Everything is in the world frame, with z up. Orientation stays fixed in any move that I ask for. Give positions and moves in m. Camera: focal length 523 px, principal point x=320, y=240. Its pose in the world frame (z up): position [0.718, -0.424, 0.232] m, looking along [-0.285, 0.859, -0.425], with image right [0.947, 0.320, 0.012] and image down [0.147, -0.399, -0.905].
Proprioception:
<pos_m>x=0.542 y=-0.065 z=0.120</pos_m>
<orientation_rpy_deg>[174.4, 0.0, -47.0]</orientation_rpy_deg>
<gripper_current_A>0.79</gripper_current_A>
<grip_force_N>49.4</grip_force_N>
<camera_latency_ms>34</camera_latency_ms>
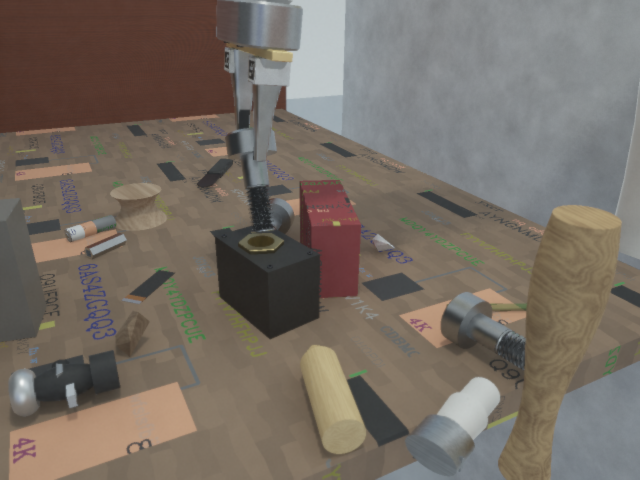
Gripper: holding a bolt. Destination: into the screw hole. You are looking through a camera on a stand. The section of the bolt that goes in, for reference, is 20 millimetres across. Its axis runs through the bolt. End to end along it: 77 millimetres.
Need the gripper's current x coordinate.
0.542 m

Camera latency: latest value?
34 ms
